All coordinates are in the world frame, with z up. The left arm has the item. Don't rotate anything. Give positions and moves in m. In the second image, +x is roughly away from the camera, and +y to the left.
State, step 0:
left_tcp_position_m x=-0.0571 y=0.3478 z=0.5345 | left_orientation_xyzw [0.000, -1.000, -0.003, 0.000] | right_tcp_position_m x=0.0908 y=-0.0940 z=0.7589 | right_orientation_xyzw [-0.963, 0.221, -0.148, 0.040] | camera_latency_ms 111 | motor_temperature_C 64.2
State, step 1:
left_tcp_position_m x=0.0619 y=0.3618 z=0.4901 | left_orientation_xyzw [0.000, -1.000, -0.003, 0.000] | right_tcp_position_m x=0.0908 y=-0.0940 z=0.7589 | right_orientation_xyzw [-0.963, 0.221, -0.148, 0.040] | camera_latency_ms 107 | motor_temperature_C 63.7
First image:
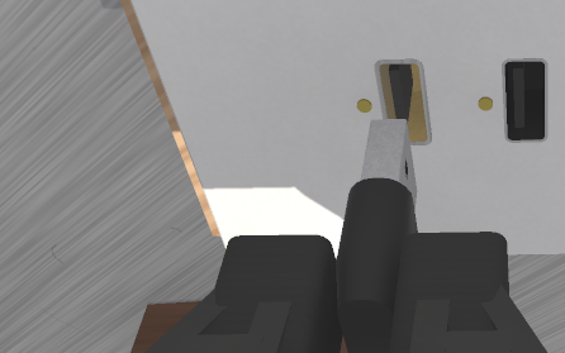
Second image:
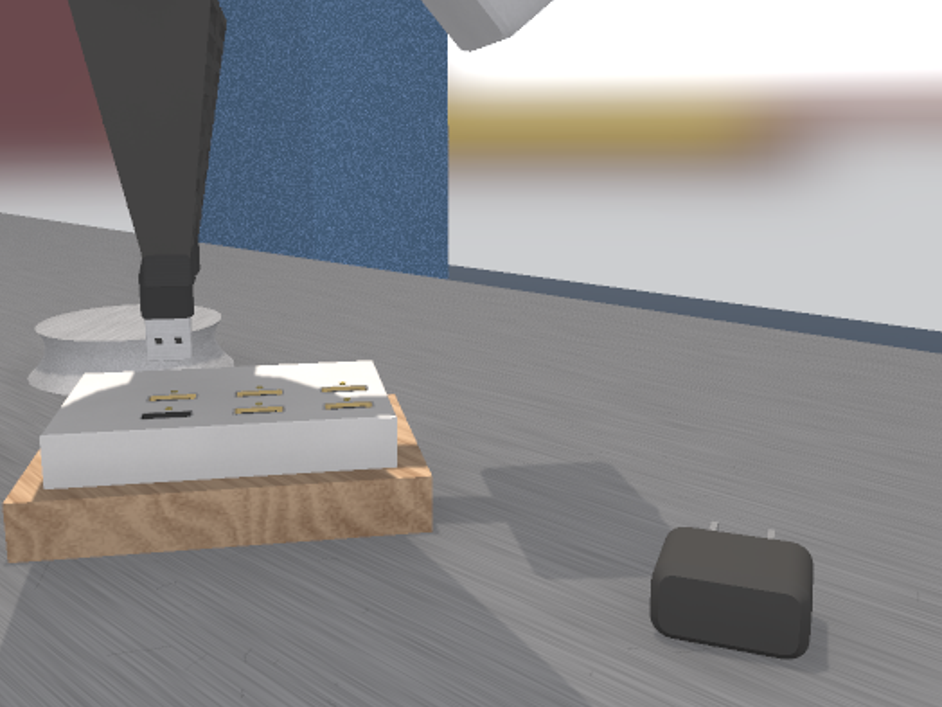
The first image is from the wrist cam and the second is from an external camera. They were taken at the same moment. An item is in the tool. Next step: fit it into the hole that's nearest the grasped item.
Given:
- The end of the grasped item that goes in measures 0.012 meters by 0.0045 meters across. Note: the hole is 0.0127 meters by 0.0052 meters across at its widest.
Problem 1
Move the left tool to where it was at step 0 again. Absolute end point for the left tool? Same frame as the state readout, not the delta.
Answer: x=-0.0571 y=0.3478 z=0.5345
